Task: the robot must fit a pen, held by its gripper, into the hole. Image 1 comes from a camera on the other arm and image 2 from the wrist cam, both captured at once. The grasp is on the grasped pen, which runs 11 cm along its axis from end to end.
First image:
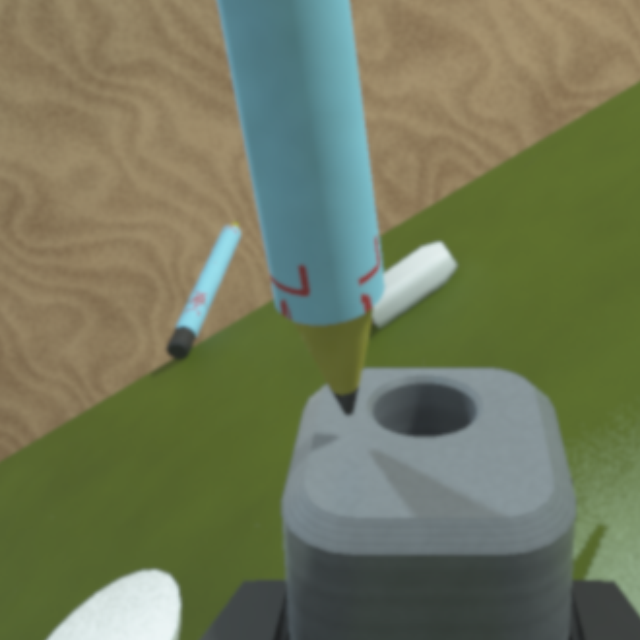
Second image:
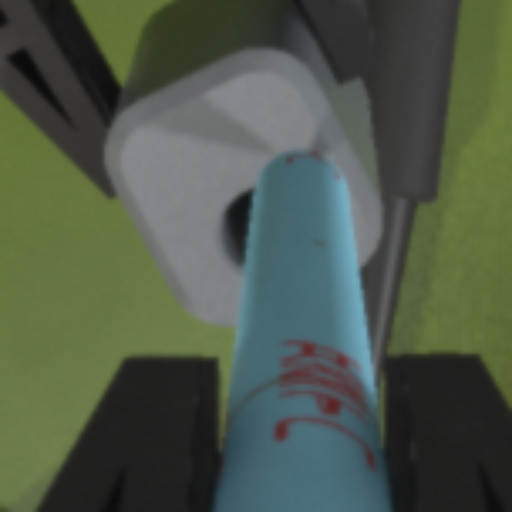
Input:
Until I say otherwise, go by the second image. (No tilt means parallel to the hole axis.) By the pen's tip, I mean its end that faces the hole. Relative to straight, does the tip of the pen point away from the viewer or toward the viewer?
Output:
away
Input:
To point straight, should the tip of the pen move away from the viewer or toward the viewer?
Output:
toward
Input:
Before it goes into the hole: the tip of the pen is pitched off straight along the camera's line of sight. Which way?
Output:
Away from the lens
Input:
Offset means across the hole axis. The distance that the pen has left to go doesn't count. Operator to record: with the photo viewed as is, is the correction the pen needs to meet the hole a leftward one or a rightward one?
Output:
Leftward
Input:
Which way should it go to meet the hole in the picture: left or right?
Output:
Left
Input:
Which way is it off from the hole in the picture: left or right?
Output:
Right
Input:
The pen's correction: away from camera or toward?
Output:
Away from the camera.
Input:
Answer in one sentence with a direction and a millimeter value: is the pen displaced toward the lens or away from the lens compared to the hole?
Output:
It is displaced 8.3 mm toward the lens.
